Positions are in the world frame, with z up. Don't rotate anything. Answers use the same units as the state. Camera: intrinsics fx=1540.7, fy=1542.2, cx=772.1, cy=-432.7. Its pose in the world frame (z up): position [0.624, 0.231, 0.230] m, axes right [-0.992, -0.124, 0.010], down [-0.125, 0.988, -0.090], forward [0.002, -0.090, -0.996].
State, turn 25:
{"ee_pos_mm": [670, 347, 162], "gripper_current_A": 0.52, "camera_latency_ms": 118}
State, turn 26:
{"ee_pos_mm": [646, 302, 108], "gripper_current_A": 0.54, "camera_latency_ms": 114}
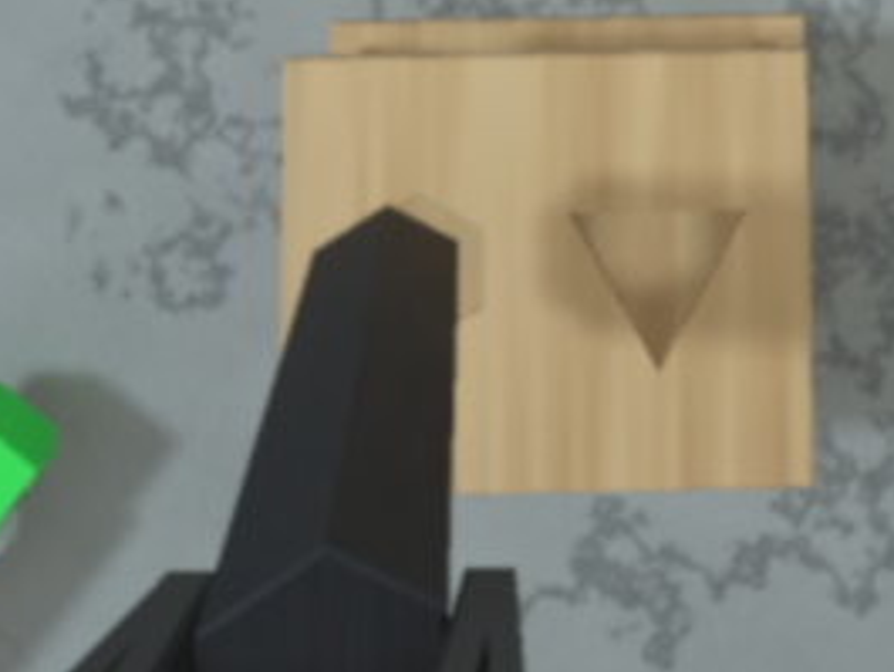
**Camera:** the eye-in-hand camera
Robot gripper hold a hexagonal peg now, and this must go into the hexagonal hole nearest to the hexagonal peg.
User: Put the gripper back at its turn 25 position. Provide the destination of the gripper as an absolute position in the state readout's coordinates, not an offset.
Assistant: [670, 347, 162]

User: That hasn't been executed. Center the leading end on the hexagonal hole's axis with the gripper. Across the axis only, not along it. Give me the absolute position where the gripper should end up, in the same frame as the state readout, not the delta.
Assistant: [645, 306, 108]

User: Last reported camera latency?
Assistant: 114 ms
